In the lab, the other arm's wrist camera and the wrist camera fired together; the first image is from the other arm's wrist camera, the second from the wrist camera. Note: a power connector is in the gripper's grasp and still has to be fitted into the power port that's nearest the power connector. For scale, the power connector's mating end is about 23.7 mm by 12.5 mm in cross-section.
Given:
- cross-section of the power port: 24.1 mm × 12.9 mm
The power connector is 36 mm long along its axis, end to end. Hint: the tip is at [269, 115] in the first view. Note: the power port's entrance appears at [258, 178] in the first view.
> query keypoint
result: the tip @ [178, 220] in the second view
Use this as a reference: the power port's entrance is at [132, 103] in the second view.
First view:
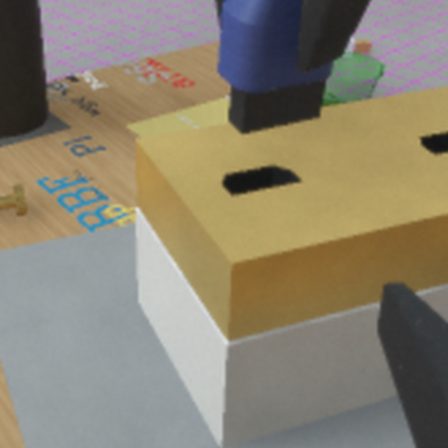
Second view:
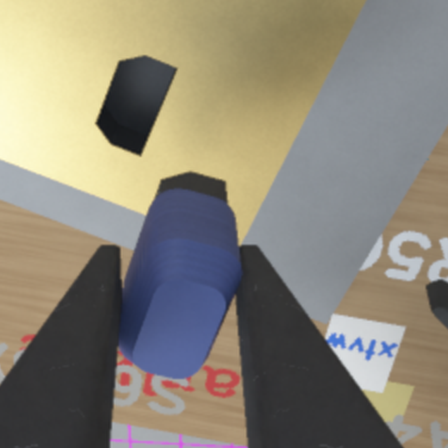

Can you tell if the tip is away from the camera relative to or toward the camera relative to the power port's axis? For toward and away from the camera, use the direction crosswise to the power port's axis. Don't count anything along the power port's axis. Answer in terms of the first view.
toward
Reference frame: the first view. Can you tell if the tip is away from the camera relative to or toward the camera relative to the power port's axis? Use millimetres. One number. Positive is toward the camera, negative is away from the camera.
18.7
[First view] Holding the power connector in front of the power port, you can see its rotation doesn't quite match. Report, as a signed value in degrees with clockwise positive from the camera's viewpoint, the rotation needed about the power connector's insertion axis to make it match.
+4 degrees
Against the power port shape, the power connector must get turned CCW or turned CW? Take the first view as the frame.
CW
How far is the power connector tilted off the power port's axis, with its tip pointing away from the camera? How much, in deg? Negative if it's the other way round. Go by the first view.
5
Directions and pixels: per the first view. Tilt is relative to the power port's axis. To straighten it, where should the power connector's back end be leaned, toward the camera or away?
It should be leaned away from the camera.
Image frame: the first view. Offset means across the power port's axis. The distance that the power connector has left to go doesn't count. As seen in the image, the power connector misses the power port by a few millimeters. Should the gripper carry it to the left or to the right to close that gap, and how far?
To the left, 1.6 mm
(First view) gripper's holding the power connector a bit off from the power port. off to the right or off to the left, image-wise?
to the right
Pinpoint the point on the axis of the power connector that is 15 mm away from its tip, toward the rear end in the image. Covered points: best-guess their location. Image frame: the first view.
[276, 62]
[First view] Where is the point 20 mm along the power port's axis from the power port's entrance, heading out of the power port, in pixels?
[262, 118]
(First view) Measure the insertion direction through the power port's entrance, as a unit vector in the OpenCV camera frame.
[0.00, 0.83, 0.55]
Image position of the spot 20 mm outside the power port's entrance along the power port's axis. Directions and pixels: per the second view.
[119, 139]
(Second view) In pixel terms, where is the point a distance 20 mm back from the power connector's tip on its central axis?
[178, 277]
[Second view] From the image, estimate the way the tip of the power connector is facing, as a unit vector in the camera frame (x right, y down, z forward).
[0.00, -0.51, 0.86]
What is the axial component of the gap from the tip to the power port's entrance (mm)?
29.4 mm
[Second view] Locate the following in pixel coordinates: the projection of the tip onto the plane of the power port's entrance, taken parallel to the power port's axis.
[189, 157]
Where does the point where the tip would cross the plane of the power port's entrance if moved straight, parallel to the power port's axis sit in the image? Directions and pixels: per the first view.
[261, 211]
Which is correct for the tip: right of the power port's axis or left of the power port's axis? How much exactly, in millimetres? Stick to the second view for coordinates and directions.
right, 16.1 mm
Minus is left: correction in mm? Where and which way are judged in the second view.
-16.1 mm
